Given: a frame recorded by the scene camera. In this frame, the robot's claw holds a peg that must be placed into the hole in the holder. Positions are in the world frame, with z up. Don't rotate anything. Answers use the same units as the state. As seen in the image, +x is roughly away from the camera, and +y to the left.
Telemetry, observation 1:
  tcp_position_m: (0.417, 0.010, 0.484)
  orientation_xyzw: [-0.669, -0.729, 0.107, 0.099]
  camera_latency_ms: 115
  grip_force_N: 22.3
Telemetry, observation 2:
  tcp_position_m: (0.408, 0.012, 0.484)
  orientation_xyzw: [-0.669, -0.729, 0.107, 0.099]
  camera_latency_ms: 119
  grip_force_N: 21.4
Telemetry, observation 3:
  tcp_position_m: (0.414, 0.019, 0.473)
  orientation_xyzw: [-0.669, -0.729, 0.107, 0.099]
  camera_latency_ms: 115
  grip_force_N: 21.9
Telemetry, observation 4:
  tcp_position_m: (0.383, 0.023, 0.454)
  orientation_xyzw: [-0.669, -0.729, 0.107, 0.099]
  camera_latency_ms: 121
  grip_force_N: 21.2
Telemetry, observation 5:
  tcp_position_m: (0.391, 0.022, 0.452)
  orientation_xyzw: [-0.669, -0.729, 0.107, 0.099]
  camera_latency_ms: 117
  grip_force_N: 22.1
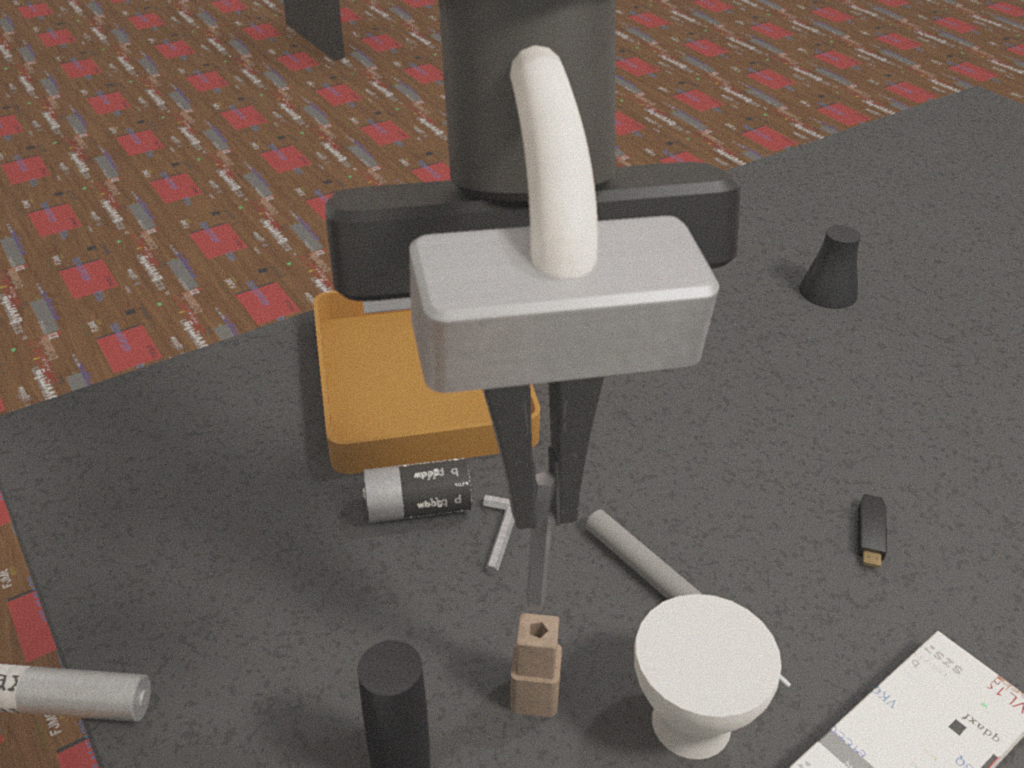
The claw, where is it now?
(0.391, 0.022, 0.452)

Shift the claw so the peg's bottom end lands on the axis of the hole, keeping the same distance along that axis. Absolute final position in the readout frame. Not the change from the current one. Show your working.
Now at (0.391, 0.022, 0.452)
Move by (-0.004, -0.001, 0.000)
x: 0.391 - 0.004 = 0.387
y: 0.022 - 0.001 = 0.021
z: 0.452 + 0.000 = 0.452
=> (0.387, 0.021, 0.452)
